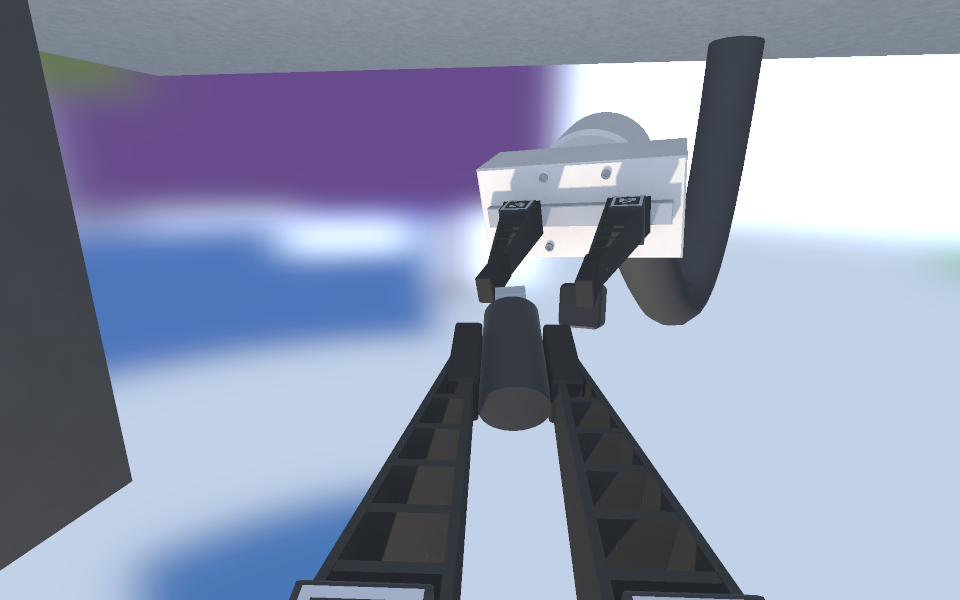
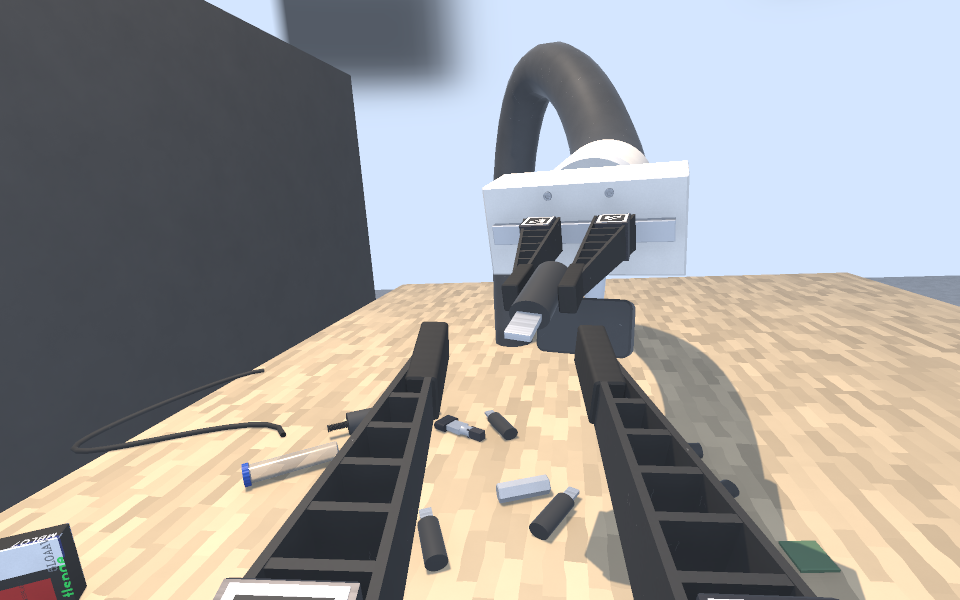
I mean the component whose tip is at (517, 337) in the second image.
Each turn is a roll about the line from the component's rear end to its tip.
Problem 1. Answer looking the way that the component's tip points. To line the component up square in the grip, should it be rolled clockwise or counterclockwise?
clockwise
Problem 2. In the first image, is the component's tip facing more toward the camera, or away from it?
away
